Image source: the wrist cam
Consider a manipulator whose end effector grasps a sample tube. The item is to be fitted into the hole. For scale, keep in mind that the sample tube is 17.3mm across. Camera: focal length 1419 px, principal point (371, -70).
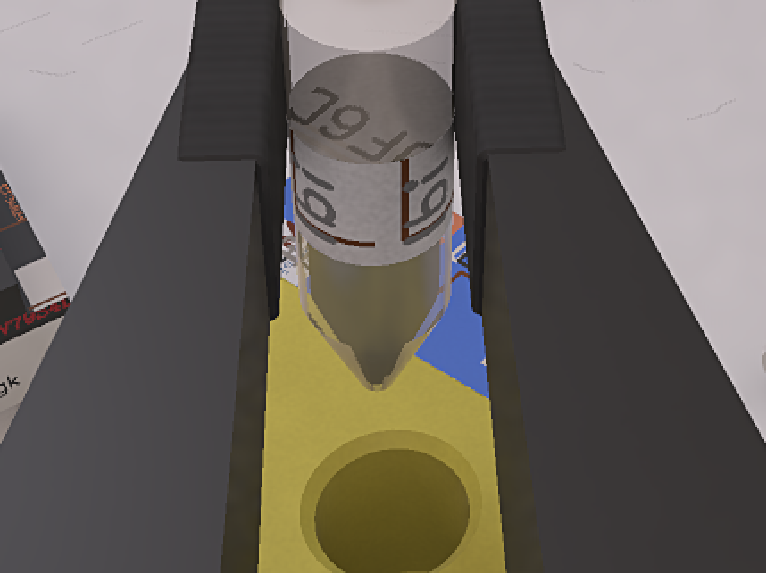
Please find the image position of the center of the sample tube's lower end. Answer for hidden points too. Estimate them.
(377, 376)
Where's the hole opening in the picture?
(390, 504)
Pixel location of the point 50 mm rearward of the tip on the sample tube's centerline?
(369, 50)
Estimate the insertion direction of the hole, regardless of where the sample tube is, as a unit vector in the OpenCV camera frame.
[0.12, 0.86, 0.50]
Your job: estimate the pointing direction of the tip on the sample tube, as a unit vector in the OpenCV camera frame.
[0.02, 0.83, 0.56]
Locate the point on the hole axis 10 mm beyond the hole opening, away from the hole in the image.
(380, 446)
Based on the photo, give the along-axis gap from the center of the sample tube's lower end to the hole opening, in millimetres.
11.7 mm
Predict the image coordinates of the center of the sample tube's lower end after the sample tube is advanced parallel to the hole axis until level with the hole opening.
(387, 443)
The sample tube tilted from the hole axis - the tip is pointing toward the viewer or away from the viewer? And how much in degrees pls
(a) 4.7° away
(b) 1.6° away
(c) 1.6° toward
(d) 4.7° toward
a
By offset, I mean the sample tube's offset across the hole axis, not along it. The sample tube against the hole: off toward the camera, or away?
away
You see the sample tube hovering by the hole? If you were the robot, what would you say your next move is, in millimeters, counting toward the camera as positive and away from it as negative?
+8.8 mm
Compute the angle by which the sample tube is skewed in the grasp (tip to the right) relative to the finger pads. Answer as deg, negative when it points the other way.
0.0
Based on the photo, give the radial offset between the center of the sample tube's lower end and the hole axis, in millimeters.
8.9 mm
